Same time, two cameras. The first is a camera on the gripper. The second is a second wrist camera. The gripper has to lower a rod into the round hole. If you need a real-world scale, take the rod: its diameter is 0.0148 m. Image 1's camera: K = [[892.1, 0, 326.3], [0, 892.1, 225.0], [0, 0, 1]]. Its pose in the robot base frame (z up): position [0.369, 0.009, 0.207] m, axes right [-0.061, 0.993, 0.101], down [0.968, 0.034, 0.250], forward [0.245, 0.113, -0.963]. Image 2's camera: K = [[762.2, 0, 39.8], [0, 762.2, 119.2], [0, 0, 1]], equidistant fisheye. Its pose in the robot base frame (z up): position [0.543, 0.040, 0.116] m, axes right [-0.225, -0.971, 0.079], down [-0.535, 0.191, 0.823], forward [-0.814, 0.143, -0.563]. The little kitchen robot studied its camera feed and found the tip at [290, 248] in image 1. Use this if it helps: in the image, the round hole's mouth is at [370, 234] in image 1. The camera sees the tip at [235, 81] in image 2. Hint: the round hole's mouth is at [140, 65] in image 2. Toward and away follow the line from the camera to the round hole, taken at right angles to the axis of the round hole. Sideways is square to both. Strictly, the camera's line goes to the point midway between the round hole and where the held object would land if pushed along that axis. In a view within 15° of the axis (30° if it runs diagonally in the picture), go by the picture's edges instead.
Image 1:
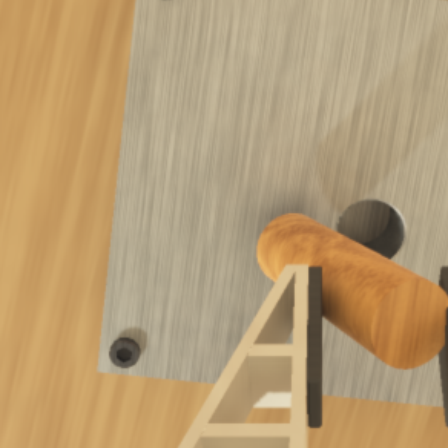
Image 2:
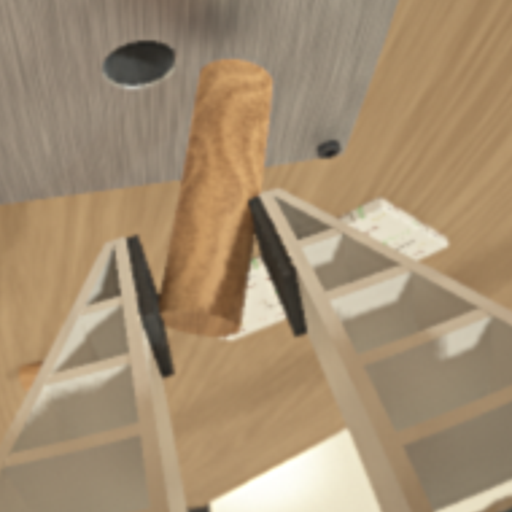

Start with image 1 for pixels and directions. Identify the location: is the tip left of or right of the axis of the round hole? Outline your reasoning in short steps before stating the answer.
Tip at [290, 248], round hole at [370, 234]
Gap along the axis ≈ 9.2 mm
Pushed straight in, it lands at [287, 236]
Its miss has a component of 77.9 px left
Scale that way ≈ 4.63 px/mm
Offset = 77.9 / 4.63 = 16.8 mm
So: left
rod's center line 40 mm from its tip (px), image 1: [384, 307]
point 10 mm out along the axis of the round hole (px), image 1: [377, 246]
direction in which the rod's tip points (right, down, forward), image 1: [-0.43, -0.22, 0.88]
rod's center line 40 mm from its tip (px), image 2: [206, 273]
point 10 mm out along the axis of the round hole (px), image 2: [147, 105]
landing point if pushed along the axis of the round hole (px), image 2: [225, 45]
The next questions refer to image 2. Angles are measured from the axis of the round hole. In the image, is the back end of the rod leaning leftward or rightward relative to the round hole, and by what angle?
Leftward, 19°
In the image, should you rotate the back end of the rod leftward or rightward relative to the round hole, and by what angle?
Rightward, 19°
